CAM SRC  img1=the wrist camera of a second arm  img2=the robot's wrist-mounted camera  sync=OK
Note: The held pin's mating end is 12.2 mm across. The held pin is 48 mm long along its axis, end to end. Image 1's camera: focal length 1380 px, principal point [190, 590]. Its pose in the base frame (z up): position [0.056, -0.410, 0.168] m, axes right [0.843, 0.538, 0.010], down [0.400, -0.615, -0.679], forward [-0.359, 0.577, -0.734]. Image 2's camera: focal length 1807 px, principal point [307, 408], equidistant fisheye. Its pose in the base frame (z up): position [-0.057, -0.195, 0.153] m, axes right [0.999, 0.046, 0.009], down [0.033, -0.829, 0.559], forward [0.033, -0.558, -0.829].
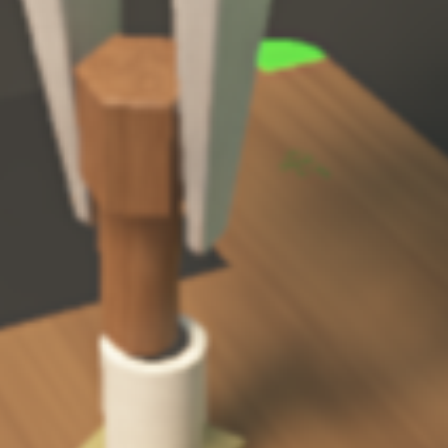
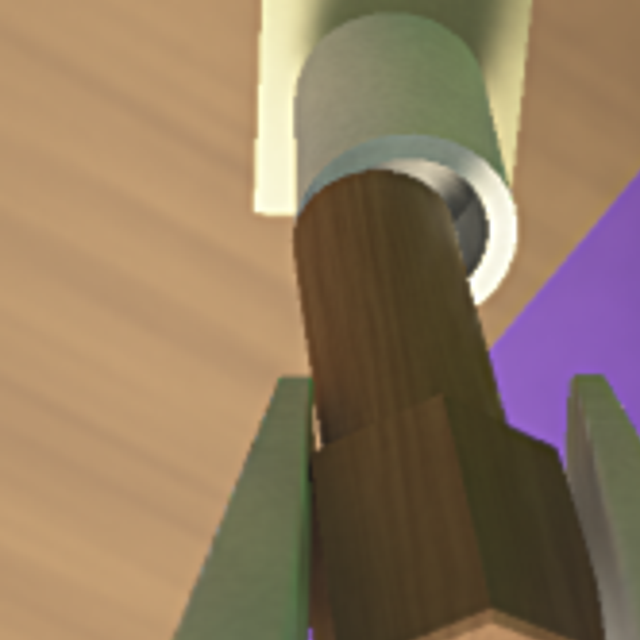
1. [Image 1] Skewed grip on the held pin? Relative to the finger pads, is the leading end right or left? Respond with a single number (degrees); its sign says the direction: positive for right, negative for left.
-7
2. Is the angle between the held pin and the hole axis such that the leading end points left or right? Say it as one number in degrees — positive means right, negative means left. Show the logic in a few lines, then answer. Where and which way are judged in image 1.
Leading end at [140, 329]
30 mm back along its center line: [140, 177]
If it were straight, that would be at [137, 162]
The difference has a component of 3.4 px right
At about 6.91 px/mm, that's 3.4 / 6.91 = 0.5 mm
Its tail end leans asin(0.5 / 30) = 1° that way, so its leading end points left
Answer: -1
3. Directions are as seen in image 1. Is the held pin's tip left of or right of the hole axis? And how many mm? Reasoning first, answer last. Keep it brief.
Leading end at [140, 329], hole at [153, 339]
Gap along the axis ≈ 0.9 mm
Pushed straight in, it lands at [140, 334]
Its miss has a component of 12.8 px left
Scale that way ≈ 6.18 px/mm
Offset = 12.8 / 6.18 = 2.1 mm
Answer: left, 2.1 mm
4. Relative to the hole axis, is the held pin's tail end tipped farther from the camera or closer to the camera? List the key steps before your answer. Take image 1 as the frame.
If it were straight, the held pin would be seen about 54° from end-on
It's seen about 46° from end-on
Its tail end leans 54 - 46 = 8° closer to the camera, so its leading end points farther from the camera
Answer: closer
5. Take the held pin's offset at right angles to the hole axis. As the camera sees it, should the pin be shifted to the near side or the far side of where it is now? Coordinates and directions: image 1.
the near side
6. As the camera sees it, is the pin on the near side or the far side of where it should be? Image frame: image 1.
the far side
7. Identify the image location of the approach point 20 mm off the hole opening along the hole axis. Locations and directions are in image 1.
[152, 232]
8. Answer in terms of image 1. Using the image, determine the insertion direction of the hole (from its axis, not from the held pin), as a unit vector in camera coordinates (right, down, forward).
[-0.01, 0.68, 0.73]
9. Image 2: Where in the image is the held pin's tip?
[373, 238]
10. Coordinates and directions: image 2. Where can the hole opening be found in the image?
[406, 234]
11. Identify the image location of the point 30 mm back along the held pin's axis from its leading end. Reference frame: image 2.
[429, 509]
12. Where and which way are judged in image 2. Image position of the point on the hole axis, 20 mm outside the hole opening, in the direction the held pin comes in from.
[422, 378]
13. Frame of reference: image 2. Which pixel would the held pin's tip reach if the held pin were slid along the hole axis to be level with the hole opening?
[372, 232]
